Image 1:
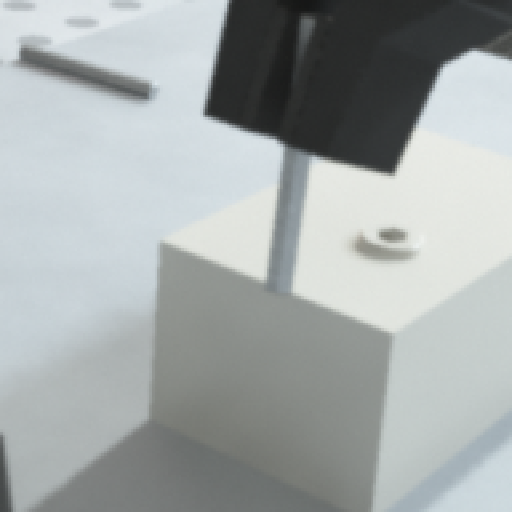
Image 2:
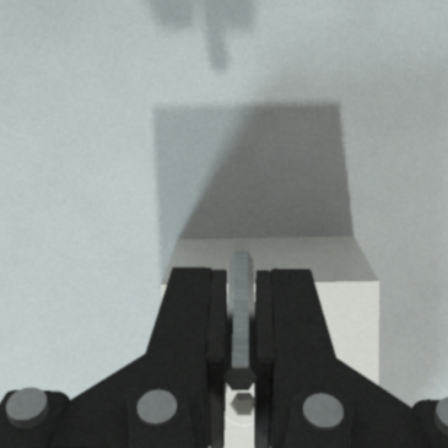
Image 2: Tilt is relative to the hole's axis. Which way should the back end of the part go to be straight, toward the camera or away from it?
Toward the camera, by 5°.
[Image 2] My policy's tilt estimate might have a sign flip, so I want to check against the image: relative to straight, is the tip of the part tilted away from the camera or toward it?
The tip is tilted toward the camera.
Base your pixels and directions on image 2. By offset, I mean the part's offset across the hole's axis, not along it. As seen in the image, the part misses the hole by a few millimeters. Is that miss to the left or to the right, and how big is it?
To the left, 1 mm
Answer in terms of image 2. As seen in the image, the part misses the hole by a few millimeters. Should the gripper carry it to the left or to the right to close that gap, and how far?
To the right, 1 mm
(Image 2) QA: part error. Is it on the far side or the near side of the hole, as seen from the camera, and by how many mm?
Near side, 30 mm
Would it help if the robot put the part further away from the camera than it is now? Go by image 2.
Yes
